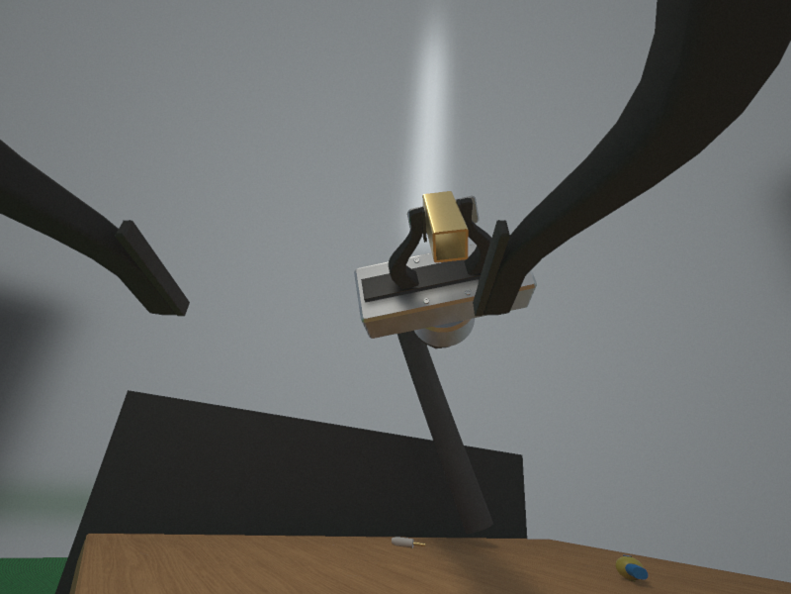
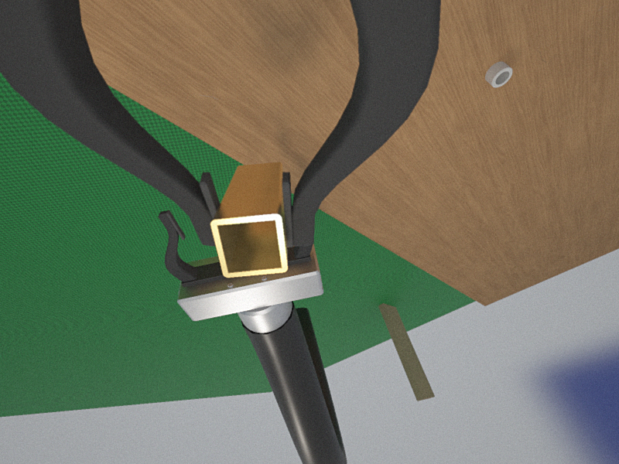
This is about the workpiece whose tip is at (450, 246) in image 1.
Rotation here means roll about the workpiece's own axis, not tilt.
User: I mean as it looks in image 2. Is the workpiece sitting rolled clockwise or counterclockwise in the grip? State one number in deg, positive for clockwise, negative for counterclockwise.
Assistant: -4

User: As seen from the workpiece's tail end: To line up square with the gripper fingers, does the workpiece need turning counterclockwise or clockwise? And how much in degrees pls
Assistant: 4° clockwise
